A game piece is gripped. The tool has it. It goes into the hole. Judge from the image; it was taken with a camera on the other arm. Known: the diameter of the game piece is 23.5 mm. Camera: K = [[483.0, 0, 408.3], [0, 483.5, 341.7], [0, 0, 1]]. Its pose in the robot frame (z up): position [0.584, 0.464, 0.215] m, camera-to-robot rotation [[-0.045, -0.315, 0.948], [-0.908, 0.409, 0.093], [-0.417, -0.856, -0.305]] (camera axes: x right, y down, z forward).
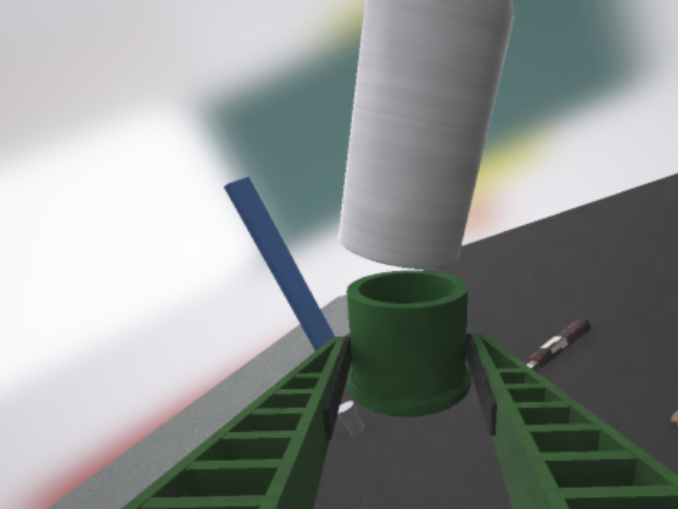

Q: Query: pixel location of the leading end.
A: [398, 249]
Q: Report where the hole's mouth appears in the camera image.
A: [407, 287]
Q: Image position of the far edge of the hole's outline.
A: [406, 273]
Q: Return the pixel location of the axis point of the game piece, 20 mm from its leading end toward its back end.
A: [417, 139]
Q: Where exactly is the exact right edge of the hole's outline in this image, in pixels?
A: [455, 285]
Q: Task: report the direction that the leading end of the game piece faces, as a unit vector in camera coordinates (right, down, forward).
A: [-0.18, 0.88, 0.44]
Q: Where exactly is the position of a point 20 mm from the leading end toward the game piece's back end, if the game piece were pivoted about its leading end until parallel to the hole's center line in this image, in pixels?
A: [395, 137]
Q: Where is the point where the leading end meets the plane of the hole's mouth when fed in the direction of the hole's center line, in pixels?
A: [400, 322]
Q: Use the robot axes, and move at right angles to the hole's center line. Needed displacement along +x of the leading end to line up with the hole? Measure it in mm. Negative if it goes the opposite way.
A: 24
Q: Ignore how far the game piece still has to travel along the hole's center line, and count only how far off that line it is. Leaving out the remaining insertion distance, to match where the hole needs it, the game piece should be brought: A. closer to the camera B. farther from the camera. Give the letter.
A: B
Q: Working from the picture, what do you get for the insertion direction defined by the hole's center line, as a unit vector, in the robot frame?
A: [0.10, 0.39, -0.91]
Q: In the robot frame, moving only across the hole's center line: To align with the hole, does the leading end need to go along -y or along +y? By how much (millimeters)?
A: 3 mm -y
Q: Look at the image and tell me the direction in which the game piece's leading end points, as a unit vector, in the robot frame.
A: [0.15, 0.56, -0.81]
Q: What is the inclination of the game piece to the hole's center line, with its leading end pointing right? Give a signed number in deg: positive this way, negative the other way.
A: -11.3
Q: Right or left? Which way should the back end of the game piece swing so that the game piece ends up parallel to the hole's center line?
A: Left
